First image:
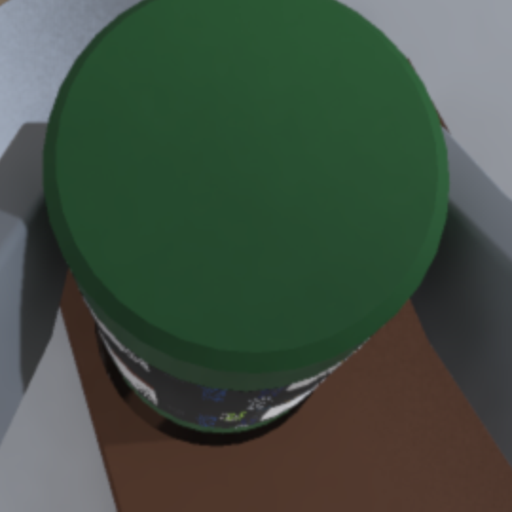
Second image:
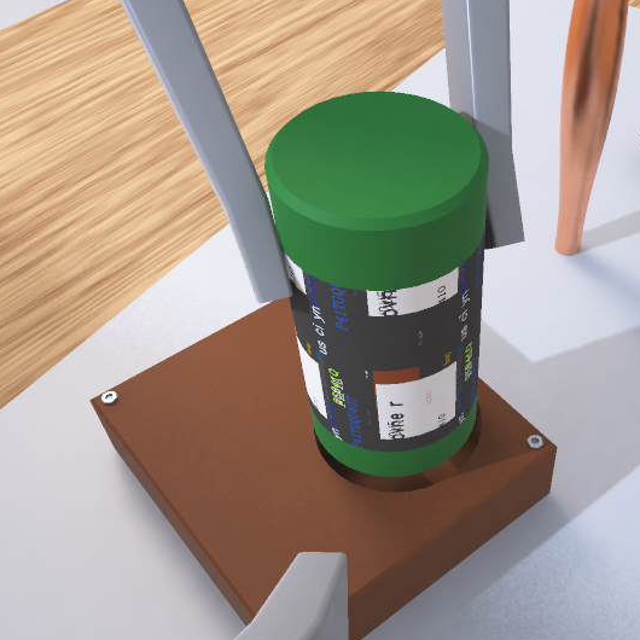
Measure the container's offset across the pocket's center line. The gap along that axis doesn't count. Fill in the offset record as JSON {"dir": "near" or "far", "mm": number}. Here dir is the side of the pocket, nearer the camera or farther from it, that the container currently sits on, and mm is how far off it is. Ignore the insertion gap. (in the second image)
{"dir": "near", "mm": 1.0}

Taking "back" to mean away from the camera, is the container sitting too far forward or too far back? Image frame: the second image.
too far forward

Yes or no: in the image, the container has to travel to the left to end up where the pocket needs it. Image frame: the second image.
No

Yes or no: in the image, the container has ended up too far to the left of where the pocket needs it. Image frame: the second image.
Yes
